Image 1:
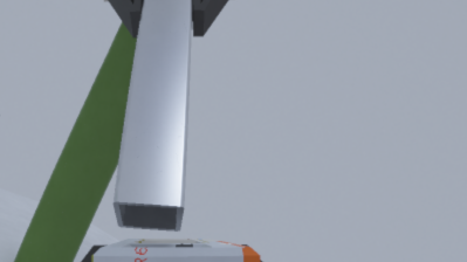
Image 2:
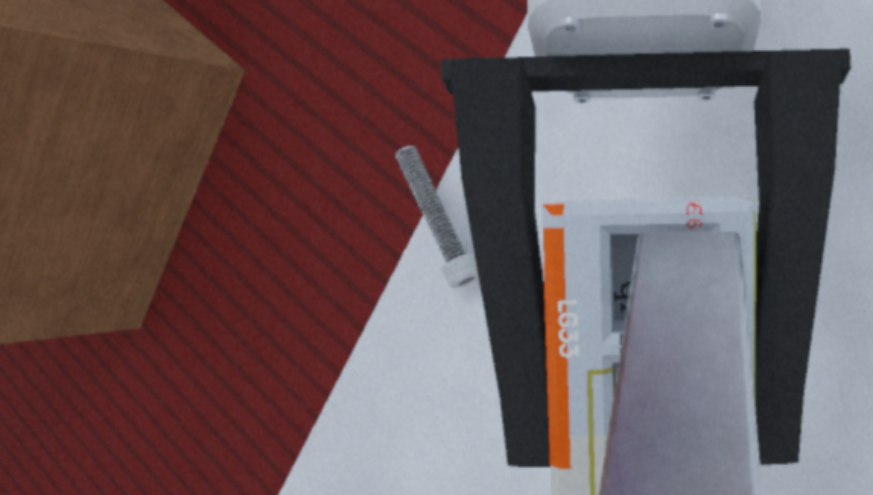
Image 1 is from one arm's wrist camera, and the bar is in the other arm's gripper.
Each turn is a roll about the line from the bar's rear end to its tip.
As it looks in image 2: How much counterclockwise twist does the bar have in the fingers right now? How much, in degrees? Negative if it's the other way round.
3
